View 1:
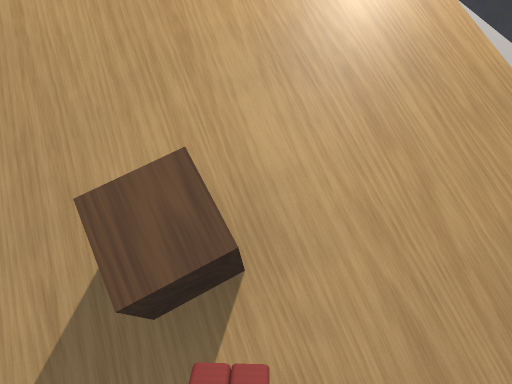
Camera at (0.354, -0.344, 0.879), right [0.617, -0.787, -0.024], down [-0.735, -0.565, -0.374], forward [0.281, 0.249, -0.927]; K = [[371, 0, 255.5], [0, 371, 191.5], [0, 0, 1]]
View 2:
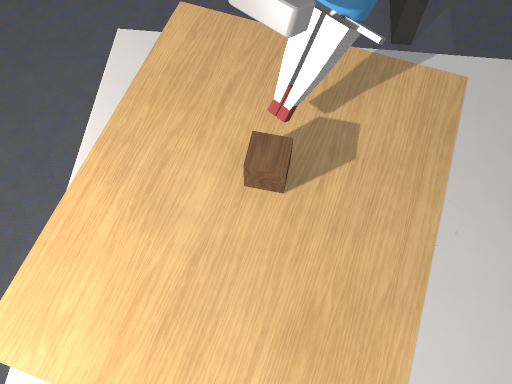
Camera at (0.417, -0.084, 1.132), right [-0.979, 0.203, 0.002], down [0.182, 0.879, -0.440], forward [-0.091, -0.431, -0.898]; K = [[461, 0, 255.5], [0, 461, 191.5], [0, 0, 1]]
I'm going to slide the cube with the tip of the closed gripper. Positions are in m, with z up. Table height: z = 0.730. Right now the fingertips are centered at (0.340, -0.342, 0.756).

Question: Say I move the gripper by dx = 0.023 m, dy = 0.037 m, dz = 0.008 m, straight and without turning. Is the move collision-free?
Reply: No.

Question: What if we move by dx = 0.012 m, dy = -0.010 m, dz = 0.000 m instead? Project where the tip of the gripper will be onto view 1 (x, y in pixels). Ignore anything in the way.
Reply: (281, 366)

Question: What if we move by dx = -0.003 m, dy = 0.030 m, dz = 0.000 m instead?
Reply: (152, 319)

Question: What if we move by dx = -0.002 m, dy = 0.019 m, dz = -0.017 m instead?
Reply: (191, 340)
